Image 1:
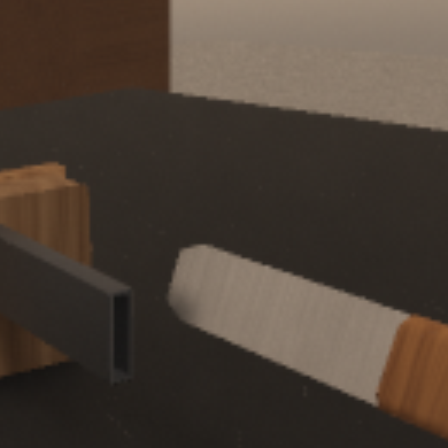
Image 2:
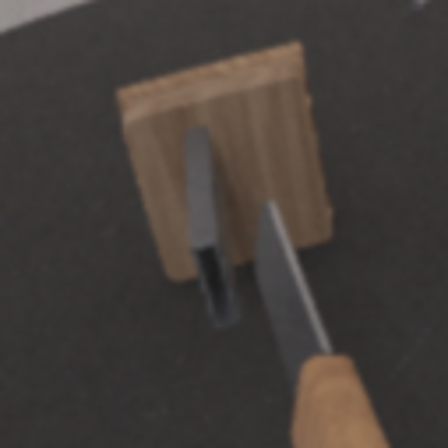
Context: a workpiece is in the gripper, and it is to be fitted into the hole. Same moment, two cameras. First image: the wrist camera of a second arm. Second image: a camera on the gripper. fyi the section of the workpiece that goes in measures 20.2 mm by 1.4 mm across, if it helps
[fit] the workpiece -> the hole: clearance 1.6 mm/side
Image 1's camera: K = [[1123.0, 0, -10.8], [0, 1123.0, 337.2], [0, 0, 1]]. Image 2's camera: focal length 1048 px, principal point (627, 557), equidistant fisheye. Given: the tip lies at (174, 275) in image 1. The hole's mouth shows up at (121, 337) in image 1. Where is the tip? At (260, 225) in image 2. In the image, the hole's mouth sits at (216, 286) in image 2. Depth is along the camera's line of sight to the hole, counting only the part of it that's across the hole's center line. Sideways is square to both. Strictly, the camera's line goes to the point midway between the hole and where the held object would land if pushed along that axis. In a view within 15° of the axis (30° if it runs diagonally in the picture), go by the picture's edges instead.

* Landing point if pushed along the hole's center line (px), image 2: (259, 220)
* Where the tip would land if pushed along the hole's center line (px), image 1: (168, 272)
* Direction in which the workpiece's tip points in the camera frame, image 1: [-0.49, -0.29, 0.82]

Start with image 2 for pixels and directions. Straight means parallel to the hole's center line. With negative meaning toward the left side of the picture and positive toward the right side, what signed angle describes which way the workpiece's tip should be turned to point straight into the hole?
+4°
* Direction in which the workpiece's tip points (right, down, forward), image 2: [-0.42, -0.68, 0.60]
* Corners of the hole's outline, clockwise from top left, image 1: (113, 296), (128, 293), (129, 376), (114, 379)
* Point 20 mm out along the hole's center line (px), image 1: (163, 361)
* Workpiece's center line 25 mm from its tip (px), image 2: (276, 273)
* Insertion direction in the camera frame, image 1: [-0.43, -0.30, 0.85]
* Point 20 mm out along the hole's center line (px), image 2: (220, 327)

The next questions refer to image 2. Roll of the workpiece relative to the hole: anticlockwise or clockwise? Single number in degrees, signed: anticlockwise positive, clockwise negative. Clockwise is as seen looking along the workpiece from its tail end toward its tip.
-20

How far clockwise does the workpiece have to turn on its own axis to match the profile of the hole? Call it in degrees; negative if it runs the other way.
-20
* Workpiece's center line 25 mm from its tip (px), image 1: (238, 300)
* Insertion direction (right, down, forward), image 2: [-0.36, -0.70, 0.62]

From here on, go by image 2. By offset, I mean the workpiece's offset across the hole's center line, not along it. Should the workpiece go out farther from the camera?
Yes

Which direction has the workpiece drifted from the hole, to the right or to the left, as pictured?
It has drifted to the right.

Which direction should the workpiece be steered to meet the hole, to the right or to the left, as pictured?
It should be steered to the left.

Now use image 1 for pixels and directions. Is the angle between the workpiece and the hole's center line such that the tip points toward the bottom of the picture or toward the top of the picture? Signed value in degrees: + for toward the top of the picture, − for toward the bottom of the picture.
-2

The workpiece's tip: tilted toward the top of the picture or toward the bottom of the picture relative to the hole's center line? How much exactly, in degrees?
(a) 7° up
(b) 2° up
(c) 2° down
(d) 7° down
c

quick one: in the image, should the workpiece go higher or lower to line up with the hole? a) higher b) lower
b
